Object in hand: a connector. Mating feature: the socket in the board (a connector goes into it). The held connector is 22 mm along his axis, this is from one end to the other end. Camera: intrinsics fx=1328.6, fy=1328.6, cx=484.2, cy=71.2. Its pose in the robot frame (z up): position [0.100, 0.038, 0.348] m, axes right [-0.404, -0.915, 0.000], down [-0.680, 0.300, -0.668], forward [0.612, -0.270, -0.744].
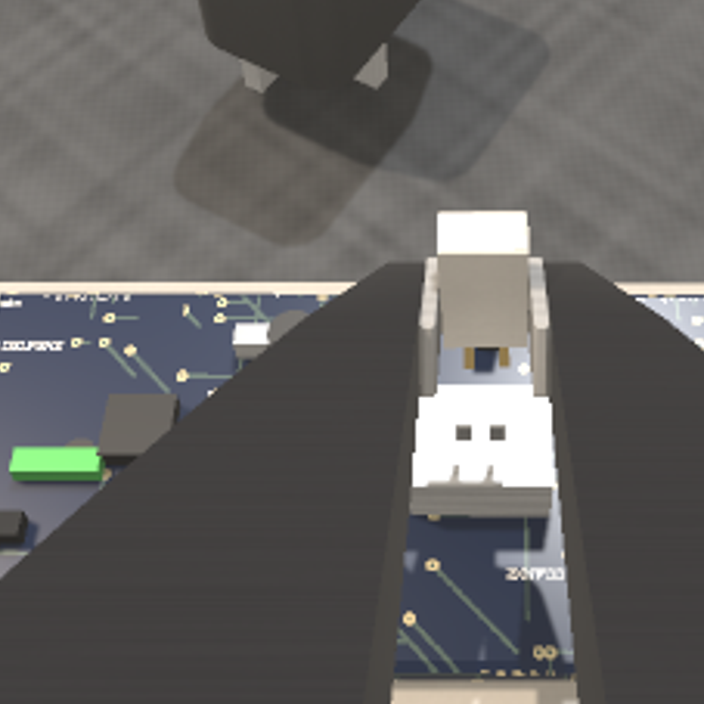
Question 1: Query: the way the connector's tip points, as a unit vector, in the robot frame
[-0.02, -0.01, -1.00]
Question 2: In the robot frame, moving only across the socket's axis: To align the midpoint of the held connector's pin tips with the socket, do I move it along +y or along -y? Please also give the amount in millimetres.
1.4 mm +y
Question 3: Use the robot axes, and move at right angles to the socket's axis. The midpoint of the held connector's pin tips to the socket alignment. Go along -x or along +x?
-x
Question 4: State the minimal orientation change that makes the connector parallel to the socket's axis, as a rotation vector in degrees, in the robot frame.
[1, -1, 0]
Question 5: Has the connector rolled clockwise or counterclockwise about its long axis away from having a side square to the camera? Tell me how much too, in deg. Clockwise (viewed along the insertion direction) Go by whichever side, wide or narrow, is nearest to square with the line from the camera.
1 deg clockwise
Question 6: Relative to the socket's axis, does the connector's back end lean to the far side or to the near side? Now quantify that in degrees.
1 deg to the far side
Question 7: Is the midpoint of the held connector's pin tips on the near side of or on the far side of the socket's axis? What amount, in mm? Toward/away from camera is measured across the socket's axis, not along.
2.1 mm to the far side
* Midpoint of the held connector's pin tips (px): (486, 363)
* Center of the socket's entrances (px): (480, 433)
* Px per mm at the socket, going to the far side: 8.8
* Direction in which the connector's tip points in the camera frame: [0.02, 0.68, 0.73]
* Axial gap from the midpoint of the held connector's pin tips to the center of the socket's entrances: 11.0 mm
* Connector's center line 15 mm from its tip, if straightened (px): (486, 281)
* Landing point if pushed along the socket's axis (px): (486, 415)
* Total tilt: 1 deg
